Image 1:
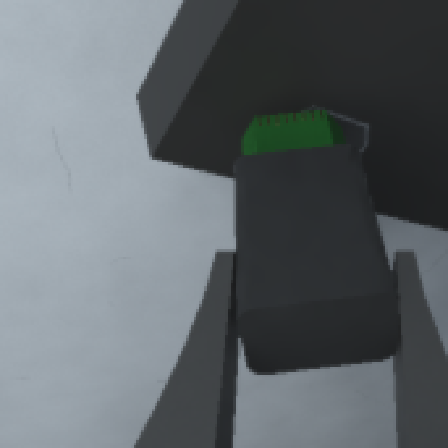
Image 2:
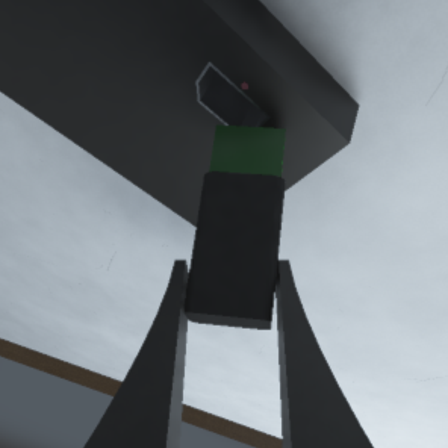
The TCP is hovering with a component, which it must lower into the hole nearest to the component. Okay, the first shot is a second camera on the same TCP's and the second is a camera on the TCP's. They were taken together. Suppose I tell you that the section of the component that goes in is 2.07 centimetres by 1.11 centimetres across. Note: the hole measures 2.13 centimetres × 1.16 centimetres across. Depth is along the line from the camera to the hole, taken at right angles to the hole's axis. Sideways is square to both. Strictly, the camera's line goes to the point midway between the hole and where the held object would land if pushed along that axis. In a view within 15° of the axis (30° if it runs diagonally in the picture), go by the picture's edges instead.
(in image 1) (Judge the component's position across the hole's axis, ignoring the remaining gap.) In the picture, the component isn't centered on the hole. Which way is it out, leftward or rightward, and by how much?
Leftward, 6.6 mm
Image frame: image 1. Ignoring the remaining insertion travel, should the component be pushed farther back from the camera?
Yes.
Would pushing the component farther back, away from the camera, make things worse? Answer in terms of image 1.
No
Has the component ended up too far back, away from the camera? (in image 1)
No
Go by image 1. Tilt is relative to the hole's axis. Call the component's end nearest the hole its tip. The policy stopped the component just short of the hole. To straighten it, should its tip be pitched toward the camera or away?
Its tip should be pitched toward the camera.
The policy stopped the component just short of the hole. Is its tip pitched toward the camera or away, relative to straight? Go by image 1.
Its tip is pitched away from the camera.
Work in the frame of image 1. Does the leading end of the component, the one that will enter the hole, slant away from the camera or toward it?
away
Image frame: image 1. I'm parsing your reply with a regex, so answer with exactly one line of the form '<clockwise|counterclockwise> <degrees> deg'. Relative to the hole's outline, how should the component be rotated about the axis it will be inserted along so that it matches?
clockwise 36 deg
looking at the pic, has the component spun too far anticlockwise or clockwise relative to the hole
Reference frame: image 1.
anticlockwise
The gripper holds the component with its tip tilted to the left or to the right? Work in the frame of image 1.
The tip is tilted to the right.
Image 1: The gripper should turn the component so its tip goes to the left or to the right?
So the tip goes to the left.
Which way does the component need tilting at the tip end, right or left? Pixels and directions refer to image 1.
Left
